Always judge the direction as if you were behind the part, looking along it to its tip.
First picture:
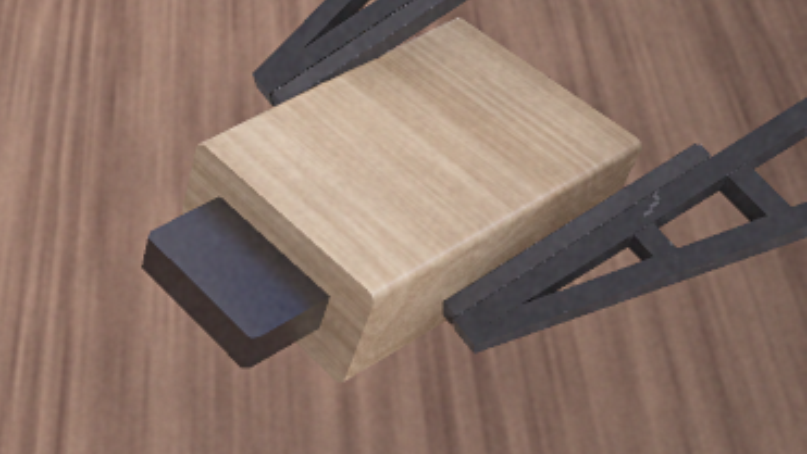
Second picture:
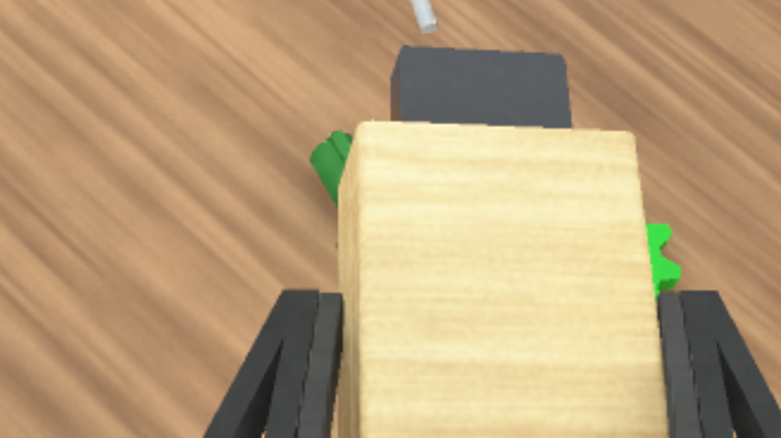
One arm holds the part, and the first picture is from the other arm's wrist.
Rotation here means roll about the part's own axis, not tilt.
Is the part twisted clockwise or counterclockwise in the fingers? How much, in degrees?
12° clockwise
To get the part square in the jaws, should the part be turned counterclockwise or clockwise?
counterclockwise
